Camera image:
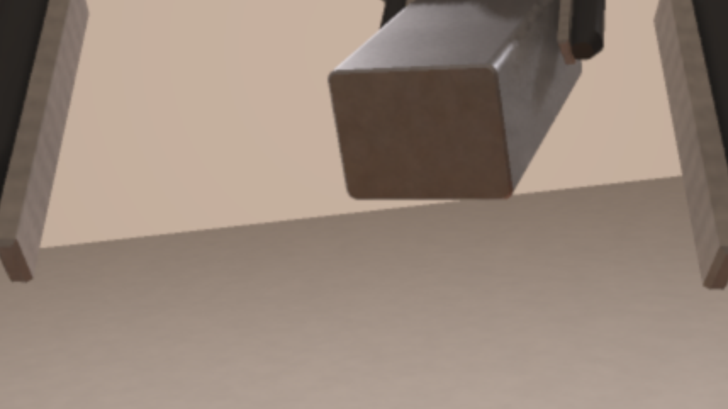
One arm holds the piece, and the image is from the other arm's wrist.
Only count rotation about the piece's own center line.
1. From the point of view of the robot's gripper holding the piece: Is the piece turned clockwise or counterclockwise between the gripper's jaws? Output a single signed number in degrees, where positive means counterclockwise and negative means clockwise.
4.7
